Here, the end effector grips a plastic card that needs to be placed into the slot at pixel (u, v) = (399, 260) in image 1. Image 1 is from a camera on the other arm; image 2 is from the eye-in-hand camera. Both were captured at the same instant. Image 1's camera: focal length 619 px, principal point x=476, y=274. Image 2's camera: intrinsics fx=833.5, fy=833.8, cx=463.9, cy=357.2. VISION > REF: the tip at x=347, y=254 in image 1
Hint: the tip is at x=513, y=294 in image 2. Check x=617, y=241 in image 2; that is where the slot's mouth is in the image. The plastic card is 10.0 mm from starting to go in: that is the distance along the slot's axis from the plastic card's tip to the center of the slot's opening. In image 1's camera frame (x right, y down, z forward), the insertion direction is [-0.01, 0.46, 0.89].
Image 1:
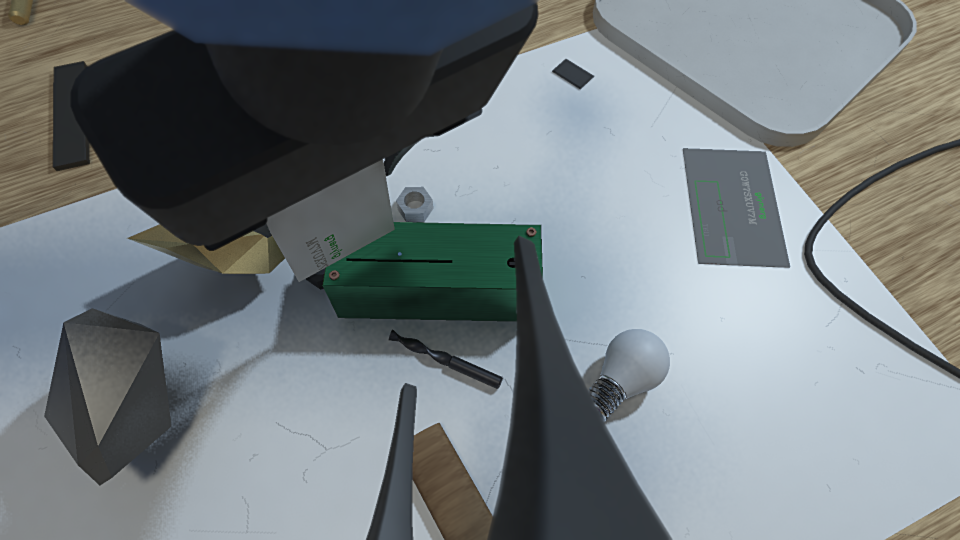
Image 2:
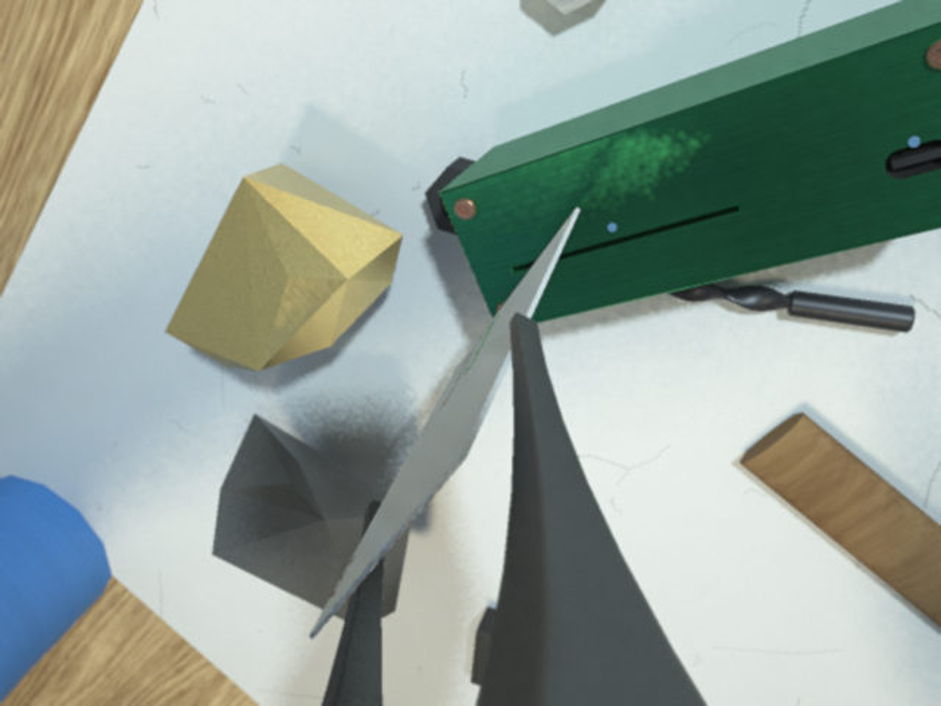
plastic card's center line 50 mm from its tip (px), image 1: x=330, y=205
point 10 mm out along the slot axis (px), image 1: x=397, y=251
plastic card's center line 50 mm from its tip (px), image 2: x=448, y=420
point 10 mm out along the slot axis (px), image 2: x=608, y=258
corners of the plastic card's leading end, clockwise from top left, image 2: x=573, y=211, x=576, y=214, x=462, y=365, x=459, y=363
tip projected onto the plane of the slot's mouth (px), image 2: x=525, y=278
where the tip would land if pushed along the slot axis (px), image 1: x=350, y=264
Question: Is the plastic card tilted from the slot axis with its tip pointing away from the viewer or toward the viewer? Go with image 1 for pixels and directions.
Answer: away
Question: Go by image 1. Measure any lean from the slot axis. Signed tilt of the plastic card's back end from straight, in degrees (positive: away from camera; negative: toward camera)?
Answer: -5°
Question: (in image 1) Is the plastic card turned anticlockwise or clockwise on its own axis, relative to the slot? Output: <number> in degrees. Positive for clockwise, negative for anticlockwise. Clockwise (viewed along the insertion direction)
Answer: -35
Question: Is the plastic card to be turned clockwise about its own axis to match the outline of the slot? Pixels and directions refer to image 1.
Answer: yes
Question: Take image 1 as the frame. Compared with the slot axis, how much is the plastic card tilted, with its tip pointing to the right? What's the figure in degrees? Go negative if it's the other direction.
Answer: -1
